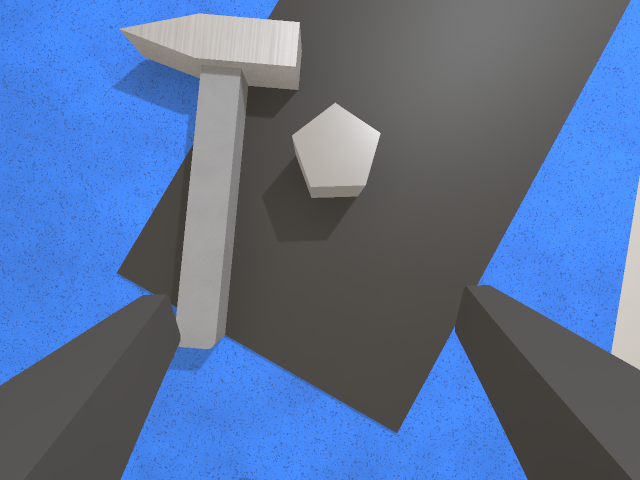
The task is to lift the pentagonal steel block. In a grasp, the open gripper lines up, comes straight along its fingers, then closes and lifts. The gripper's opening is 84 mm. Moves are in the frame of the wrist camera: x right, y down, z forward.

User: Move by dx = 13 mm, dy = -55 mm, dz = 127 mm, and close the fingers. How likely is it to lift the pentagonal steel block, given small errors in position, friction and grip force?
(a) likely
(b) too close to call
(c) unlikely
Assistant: b
